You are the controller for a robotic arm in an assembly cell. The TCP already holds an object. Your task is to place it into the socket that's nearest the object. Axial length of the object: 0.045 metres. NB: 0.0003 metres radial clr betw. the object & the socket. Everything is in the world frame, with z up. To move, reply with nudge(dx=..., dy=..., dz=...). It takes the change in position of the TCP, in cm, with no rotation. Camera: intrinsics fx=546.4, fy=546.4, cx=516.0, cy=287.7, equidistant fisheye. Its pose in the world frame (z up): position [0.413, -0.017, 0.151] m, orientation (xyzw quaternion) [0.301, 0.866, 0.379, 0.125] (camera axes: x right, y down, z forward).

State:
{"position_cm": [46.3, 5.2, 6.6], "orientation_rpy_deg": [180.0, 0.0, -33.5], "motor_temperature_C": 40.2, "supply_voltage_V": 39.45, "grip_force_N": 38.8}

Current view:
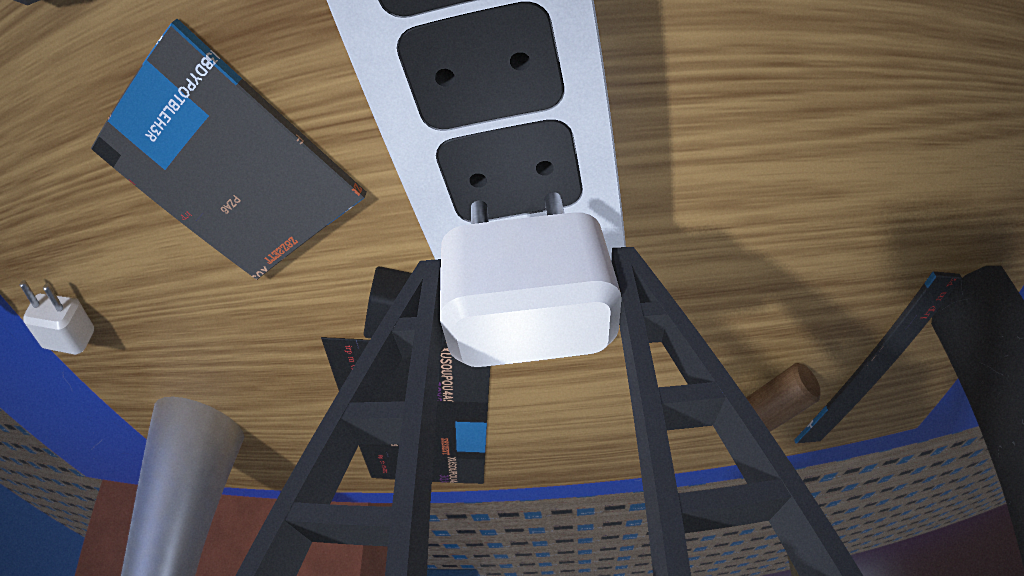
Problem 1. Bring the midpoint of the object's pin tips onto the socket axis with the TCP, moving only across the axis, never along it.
nudge(dx=0.1, dy=0.0, dz=0.0)
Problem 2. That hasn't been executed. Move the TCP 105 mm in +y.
nudge(dx=0.0, dy=10.5, dz=0.0)
